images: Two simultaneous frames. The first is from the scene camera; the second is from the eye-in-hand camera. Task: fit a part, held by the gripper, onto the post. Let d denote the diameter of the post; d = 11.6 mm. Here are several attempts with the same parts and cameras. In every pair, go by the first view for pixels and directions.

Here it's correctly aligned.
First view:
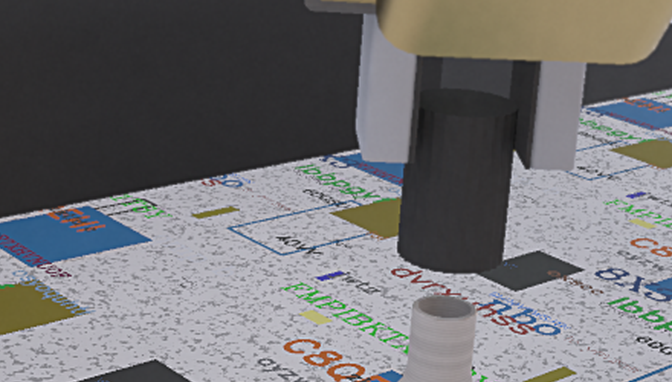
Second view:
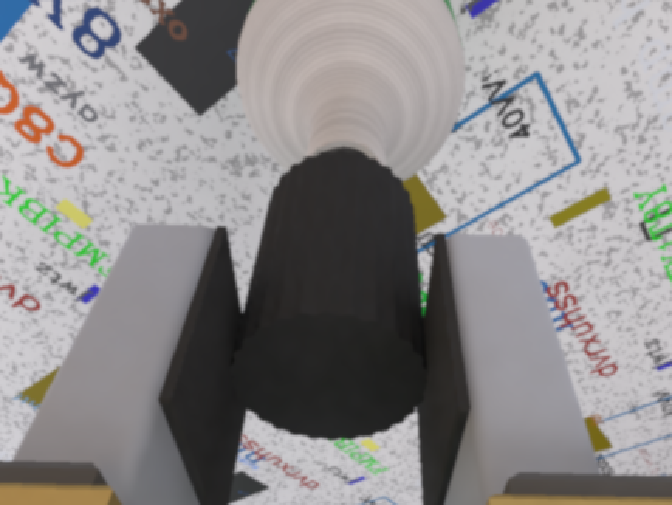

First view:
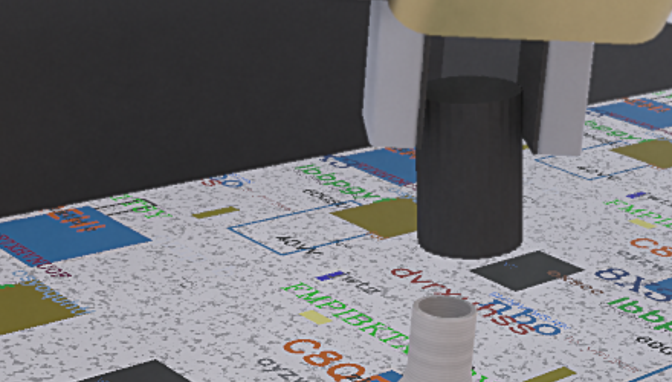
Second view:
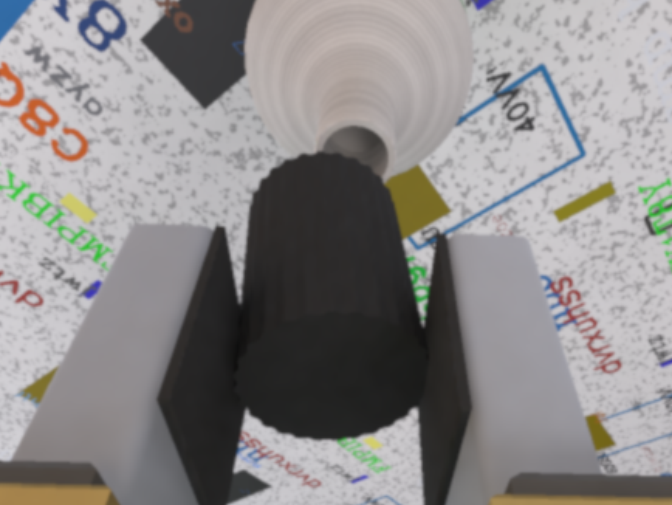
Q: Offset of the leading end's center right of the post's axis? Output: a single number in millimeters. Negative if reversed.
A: 3.3
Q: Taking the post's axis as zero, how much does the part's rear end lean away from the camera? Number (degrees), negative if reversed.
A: -1

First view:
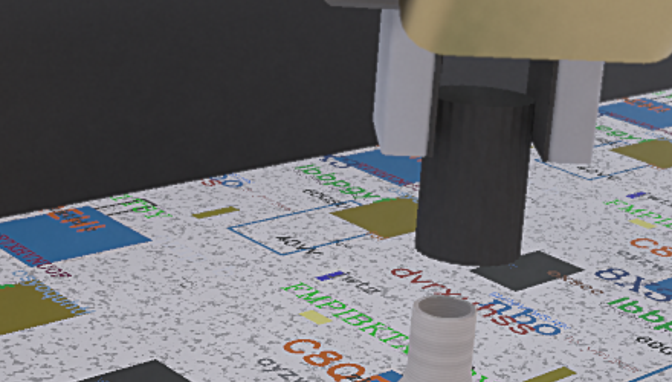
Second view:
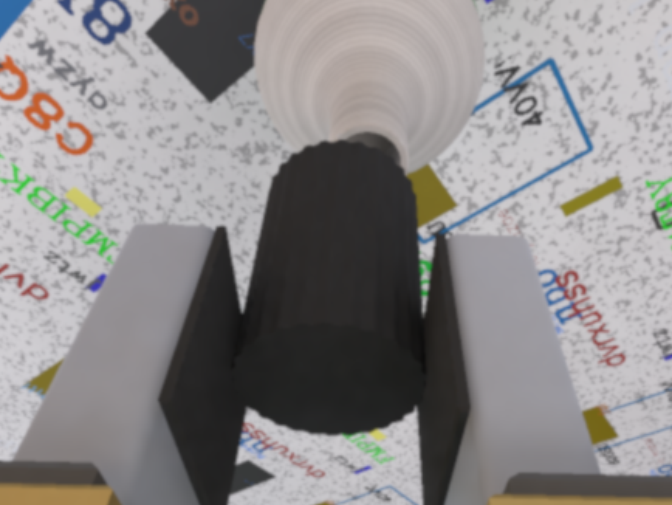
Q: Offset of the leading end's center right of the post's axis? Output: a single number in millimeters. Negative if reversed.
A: 3.0
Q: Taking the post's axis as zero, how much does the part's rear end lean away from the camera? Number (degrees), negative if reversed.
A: 4

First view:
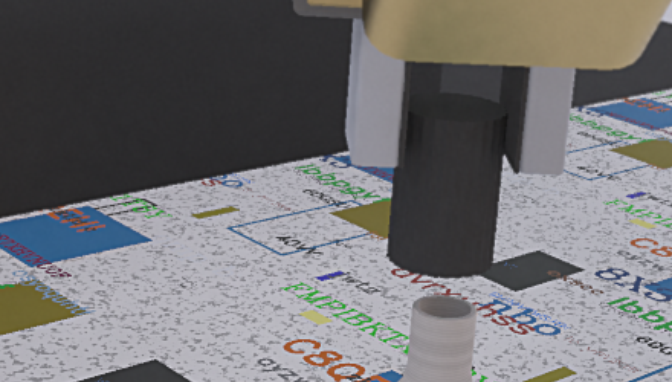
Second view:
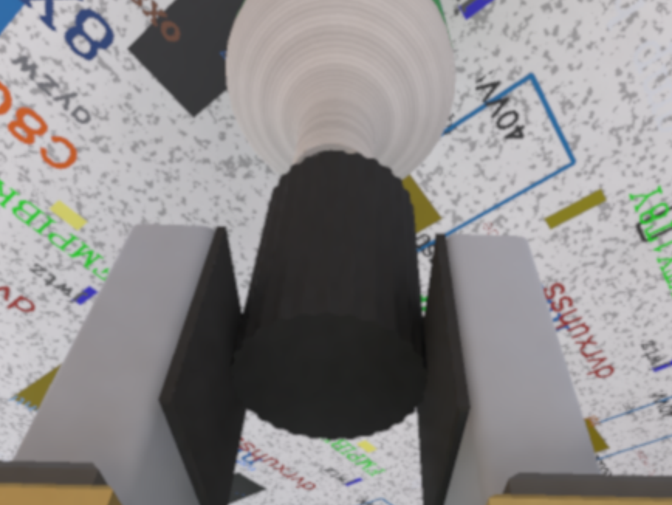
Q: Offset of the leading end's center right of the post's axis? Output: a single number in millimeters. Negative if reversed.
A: -1.7
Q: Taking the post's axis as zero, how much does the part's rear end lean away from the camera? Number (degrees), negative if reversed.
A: 0
